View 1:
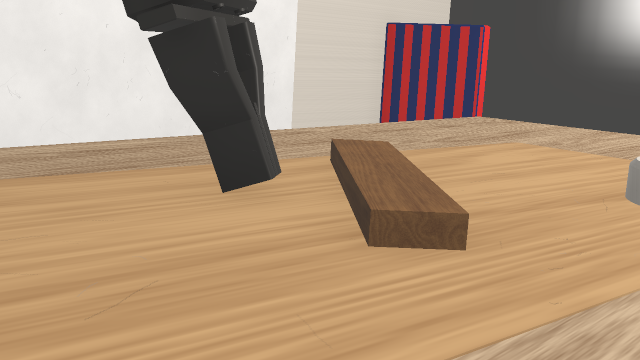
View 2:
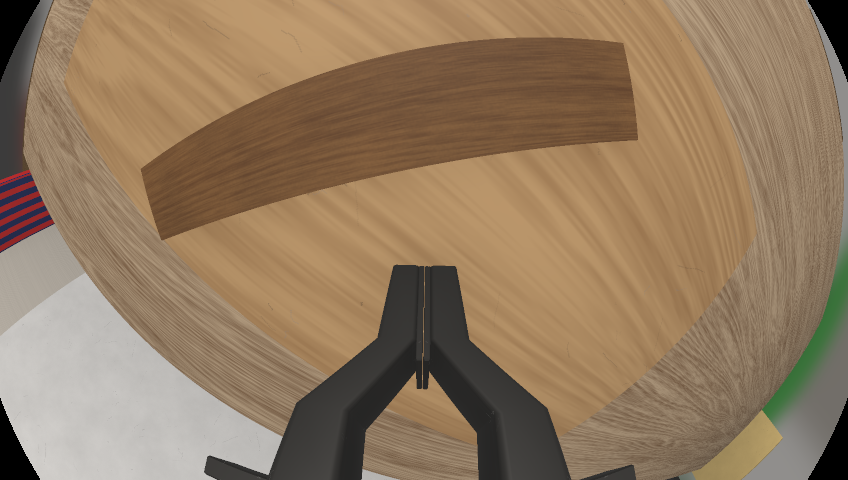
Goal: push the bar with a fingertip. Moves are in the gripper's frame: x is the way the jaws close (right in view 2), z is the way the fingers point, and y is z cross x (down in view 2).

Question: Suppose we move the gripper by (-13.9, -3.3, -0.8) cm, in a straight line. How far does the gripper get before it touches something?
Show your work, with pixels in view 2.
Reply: Path of the gripper's tip: (424, 288) to (119, 228)
Height above the table: 0.5 cm to 2.4 cm
Nothing is in the way.
Answer: All the way
